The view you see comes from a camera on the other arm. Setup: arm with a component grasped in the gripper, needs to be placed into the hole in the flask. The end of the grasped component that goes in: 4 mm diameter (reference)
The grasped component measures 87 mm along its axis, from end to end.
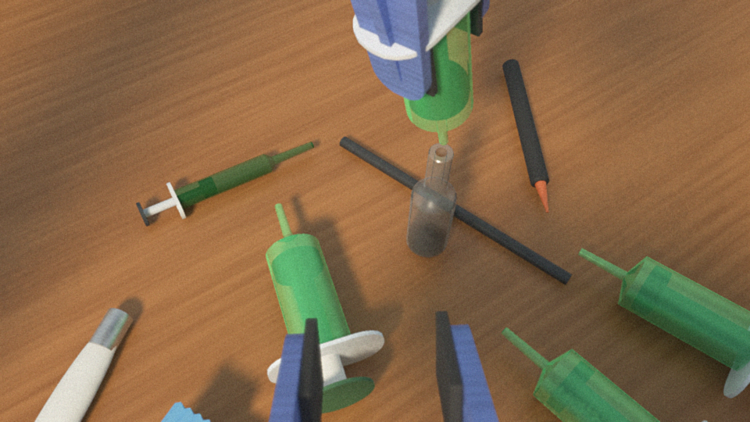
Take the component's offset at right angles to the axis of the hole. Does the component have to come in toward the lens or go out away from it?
in

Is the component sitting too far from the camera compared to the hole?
Yes

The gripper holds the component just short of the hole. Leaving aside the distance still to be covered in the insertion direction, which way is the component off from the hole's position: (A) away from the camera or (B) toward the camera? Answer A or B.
A

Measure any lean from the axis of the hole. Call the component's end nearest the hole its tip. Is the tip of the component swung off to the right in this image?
Yes.

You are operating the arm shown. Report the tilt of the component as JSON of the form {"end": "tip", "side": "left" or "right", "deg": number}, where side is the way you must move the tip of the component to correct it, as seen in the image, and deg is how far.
{"end": "tip", "side": "left", "deg": 9}

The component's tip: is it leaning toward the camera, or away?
away

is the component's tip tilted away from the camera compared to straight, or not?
yes

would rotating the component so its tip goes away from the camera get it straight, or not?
no
